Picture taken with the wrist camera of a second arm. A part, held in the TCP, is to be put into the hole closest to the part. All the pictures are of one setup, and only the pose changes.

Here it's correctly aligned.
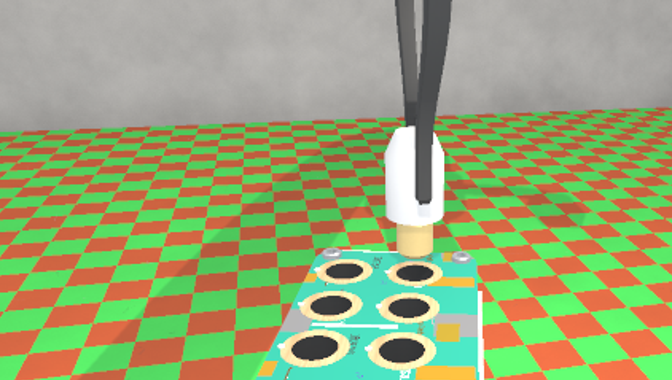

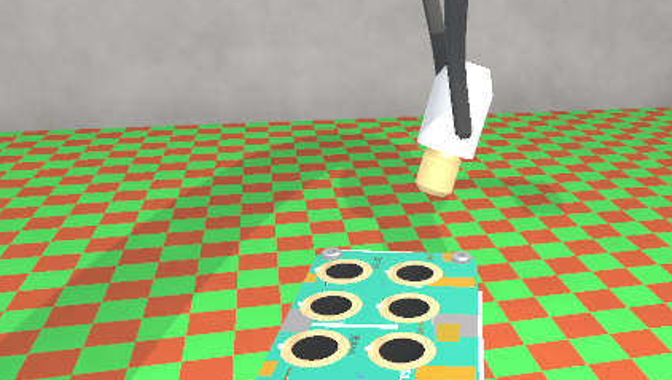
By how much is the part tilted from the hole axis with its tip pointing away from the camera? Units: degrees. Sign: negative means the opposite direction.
-10
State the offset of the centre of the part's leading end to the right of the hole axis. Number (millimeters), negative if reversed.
5.4
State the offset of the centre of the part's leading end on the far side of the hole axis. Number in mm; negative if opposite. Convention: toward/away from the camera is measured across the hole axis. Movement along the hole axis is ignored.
0.0
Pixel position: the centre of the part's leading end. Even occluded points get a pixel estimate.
(431, 192)
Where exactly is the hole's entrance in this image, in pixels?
(414, 273)
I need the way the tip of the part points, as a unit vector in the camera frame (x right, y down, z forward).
[-0.30, 0.93, 0.22]
